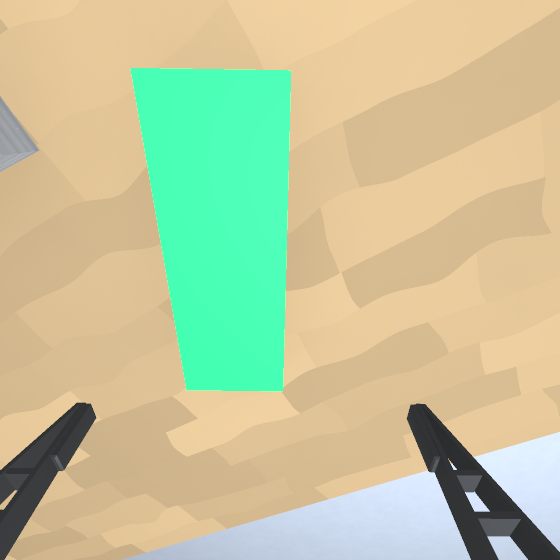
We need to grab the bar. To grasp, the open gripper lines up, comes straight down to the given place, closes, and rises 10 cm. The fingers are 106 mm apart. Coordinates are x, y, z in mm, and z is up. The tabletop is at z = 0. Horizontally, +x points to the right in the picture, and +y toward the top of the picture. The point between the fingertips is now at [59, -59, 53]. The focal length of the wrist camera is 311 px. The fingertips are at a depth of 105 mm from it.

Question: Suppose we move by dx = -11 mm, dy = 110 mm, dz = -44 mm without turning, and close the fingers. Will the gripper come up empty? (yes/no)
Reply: yes
